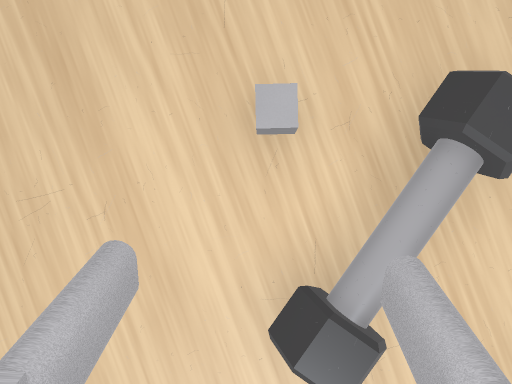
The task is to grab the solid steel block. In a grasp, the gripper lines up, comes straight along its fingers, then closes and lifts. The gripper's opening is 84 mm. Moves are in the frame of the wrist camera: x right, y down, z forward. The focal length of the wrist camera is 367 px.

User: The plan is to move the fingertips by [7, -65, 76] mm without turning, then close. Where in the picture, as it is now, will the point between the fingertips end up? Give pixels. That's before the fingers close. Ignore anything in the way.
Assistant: [270, 126]

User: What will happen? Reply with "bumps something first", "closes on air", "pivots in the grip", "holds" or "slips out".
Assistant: holds

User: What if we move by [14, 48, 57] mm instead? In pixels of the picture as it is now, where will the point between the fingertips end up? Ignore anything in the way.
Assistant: [286, 345]

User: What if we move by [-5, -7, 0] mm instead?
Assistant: [245, 256]
